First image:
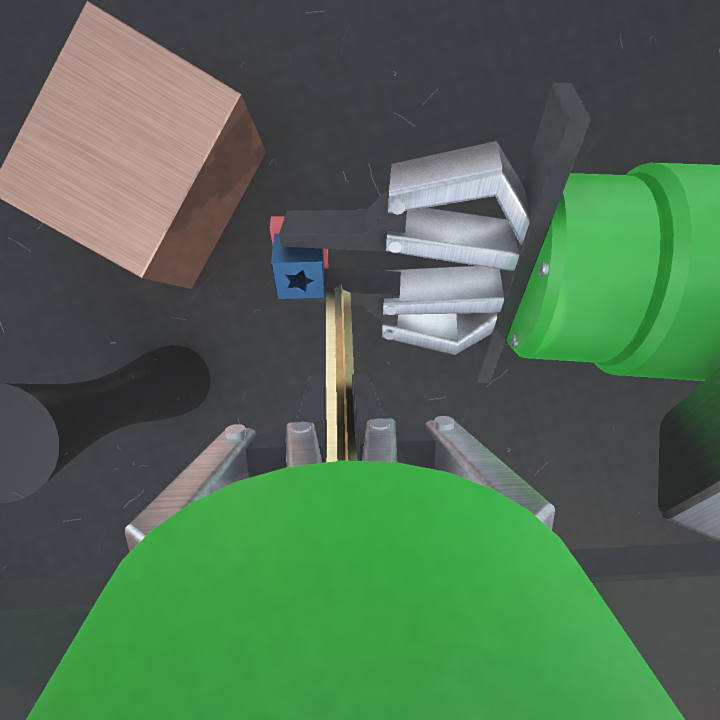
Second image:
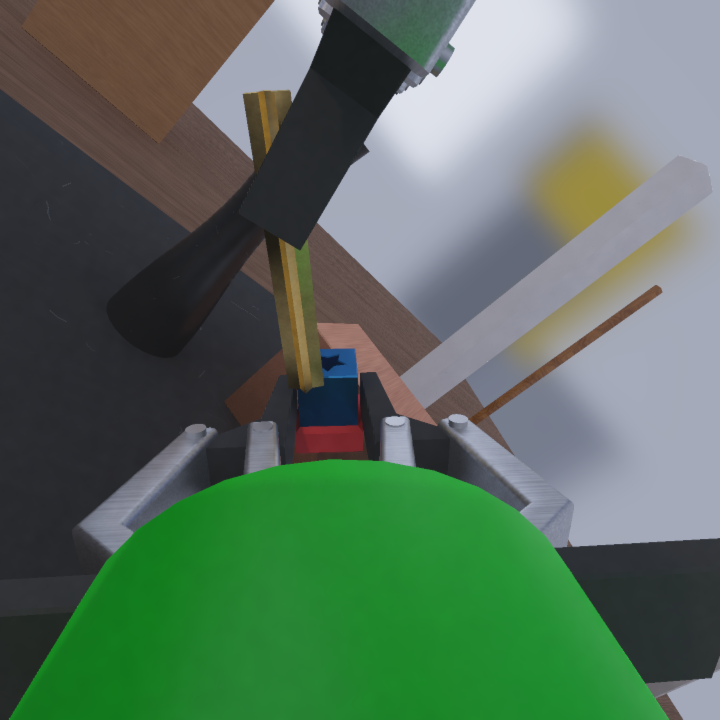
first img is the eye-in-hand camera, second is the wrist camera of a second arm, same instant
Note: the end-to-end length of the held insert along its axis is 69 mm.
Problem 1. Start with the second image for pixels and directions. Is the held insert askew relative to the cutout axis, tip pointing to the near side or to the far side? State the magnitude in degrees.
1 degree to the near side
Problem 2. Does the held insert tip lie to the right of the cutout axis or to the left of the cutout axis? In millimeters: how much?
6 mm left
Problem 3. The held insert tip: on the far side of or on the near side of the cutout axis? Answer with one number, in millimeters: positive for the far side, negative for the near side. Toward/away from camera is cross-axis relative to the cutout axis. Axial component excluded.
-13
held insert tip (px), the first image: (337, 292)
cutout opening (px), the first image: (299, 281)
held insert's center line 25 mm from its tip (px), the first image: (338, 346)
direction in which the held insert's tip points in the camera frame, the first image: [-0.04, -0.82, 0.56]
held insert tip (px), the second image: (306, 384)
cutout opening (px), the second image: (327, 361)
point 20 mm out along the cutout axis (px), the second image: (325, 298)
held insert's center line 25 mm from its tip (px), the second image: (295, 297)
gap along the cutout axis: 0 mm
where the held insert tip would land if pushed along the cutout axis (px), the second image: (306, 385)
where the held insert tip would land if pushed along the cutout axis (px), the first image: (337, 291)
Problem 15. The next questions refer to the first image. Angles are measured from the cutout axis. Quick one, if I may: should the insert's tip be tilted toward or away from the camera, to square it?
Away
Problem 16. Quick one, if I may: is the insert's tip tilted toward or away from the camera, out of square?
Toward
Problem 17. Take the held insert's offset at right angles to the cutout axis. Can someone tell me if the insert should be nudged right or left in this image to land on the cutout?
It should be nudged left.
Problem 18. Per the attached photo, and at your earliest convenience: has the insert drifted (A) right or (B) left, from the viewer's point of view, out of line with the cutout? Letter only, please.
A
